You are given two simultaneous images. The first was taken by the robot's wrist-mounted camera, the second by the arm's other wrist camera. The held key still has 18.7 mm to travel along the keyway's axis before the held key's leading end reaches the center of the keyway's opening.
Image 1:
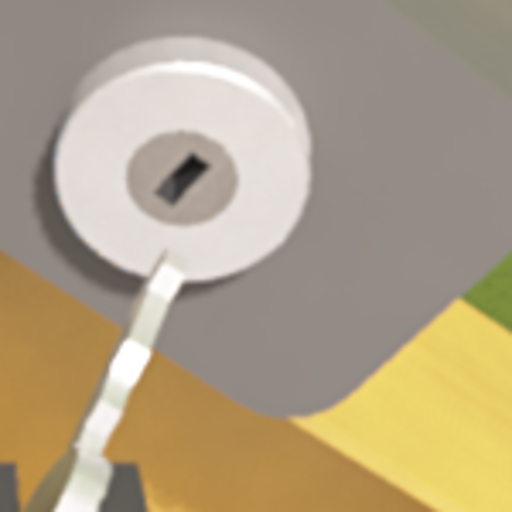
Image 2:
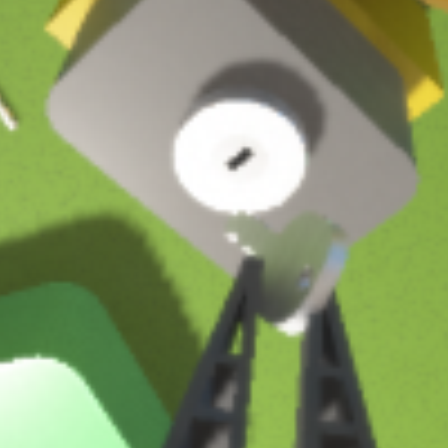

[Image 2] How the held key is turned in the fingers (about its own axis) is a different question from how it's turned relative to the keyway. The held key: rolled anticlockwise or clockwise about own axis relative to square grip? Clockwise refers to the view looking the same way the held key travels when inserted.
clockwise

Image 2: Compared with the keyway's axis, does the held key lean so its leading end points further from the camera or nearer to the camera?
further

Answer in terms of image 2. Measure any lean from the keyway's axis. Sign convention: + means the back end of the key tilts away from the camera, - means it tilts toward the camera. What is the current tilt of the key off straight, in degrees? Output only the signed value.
-23

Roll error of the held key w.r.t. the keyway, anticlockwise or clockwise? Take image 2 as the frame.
anticlockwise

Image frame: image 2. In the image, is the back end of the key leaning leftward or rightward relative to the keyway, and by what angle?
Rightward, 20°

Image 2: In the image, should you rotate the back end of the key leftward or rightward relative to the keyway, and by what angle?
Leftward, 20°

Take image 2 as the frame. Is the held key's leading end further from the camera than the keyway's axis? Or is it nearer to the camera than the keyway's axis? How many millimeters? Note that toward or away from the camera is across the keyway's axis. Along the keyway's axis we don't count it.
further, 2.7 mm

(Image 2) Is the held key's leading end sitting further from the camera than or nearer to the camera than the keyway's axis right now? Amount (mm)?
further, 2.7 mm
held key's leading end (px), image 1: (174, 256)
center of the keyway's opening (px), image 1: (181, 179)
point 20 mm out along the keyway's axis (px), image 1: (176, 286)
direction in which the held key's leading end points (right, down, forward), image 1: [0.36, -0.83, 0.43]
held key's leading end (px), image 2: (233, 222)
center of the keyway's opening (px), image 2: (239, 159)
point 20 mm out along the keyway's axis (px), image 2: (233, 214)
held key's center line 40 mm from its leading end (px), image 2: (312, 281)
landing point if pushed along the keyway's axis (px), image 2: (239, 170)
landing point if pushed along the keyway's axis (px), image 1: (179, 157)

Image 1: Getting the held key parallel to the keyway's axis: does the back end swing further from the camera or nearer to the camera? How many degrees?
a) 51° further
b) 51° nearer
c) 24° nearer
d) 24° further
c

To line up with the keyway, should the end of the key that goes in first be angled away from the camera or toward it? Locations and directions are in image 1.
away
